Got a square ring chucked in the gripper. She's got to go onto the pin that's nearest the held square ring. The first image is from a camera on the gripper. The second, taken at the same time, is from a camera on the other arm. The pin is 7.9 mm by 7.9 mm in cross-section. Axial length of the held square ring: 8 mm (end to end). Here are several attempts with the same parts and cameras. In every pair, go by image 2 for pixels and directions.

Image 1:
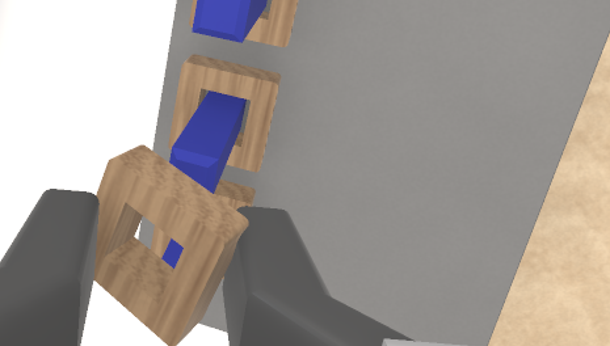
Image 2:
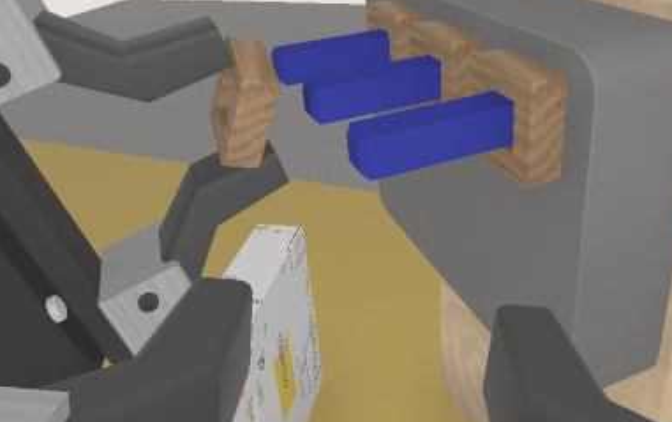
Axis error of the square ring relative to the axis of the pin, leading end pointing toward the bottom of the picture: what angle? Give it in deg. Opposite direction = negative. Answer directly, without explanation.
+17
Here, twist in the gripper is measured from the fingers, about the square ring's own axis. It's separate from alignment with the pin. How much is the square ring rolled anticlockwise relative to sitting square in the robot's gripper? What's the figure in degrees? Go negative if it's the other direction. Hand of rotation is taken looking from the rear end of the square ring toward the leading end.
-16
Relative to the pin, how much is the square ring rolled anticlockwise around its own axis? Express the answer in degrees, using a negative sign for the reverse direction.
-12
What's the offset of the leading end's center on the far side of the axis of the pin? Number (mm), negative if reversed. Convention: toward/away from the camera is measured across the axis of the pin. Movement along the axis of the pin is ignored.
+4.5
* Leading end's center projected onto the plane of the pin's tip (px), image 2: [300, 95]
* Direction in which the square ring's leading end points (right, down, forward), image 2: [0.89, 0.08, 0.45]

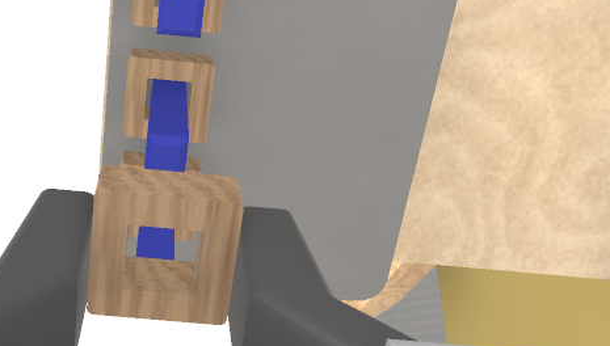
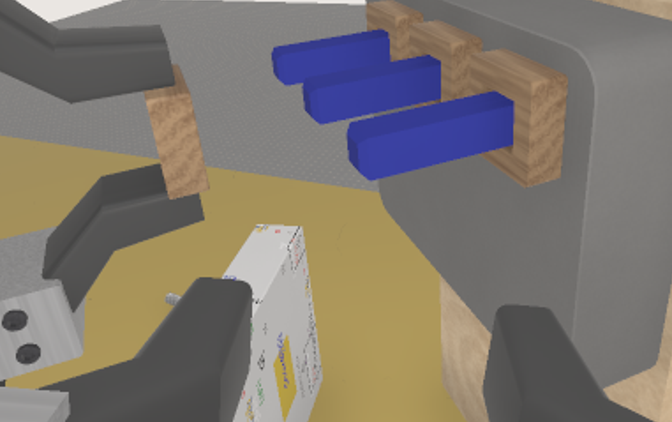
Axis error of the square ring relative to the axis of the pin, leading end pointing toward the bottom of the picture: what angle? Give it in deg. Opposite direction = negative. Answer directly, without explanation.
0
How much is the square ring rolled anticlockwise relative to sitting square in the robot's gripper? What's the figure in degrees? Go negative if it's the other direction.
0
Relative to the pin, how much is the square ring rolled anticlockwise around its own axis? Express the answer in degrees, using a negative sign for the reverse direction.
0
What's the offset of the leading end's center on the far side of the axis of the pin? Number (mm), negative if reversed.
0.0
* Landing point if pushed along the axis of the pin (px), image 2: [306, 102]
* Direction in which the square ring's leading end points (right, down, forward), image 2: [0.92, -0.22, 0.32]
